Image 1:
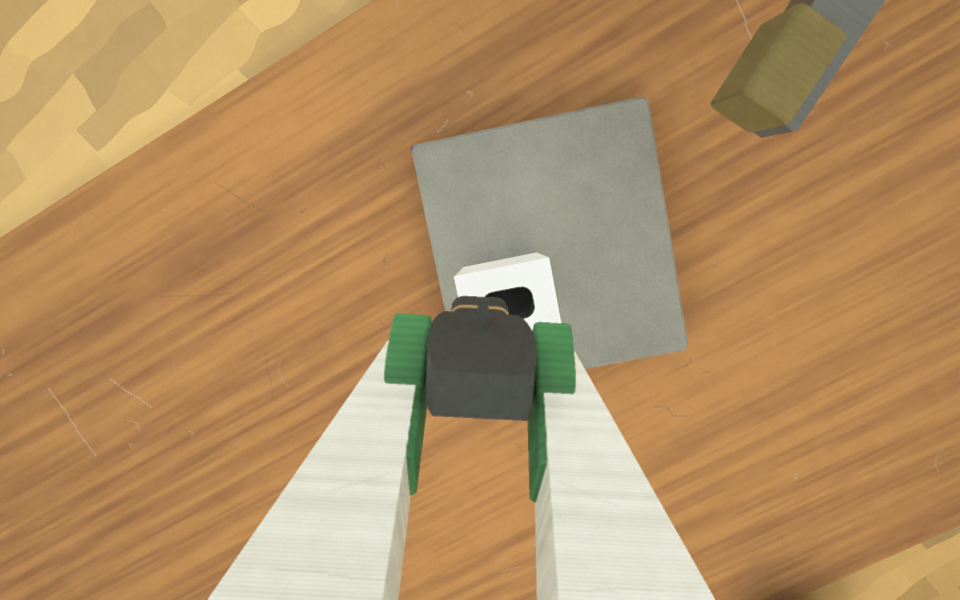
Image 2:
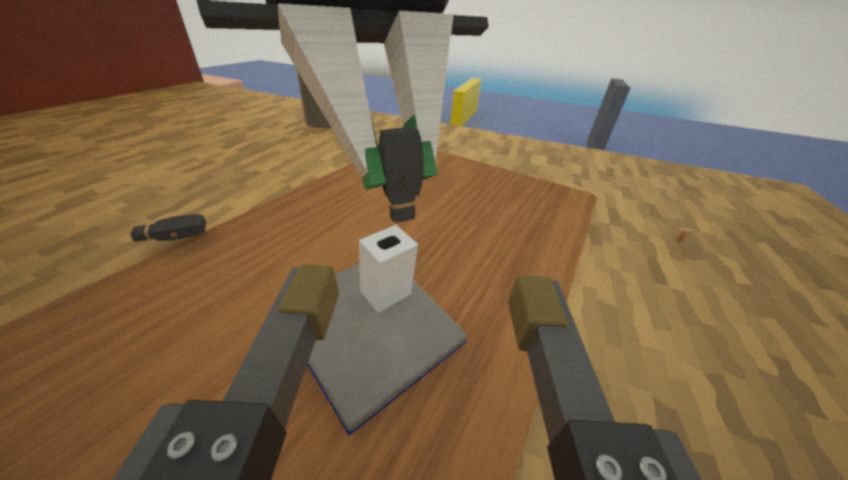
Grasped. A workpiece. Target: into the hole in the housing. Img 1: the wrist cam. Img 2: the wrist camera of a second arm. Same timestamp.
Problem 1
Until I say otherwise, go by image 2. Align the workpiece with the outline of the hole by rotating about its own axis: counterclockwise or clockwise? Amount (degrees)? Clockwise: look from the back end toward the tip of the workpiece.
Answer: 15° counterclockwise
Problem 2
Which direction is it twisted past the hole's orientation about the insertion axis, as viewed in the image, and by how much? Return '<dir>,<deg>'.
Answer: clockwise,15
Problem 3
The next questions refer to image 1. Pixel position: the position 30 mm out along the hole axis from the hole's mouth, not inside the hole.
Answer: (511, 323)
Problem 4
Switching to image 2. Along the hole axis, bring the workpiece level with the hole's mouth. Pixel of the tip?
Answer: (400, 239)
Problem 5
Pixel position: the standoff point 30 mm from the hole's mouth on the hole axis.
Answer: (391, 196)
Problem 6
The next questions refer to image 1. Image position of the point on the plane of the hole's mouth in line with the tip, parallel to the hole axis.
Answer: (480, 304)
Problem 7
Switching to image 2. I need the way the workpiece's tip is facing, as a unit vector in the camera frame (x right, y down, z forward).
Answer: [-0.01, 0.83, 0.56]
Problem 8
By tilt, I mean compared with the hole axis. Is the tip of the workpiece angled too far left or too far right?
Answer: Too far right
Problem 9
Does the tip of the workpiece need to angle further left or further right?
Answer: Further left
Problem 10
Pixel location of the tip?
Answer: (402, 217)
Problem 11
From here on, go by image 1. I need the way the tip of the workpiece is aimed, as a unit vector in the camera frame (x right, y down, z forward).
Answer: [-0.01, -0.27, 0.96]
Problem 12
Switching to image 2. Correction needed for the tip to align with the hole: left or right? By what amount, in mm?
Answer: 6.5 mm left
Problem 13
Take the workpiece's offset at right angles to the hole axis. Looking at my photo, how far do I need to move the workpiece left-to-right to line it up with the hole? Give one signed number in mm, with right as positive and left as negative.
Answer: -6.5 mm
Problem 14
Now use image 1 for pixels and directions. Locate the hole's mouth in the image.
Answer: (508, 305)
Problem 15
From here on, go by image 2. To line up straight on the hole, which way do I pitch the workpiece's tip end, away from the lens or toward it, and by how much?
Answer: Away from the lens, 7°
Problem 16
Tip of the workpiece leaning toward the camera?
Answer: Yes
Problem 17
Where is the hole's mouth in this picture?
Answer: (388, 242)
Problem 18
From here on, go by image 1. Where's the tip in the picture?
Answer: (479, 312)
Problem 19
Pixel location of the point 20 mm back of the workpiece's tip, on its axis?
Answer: (479, 342)
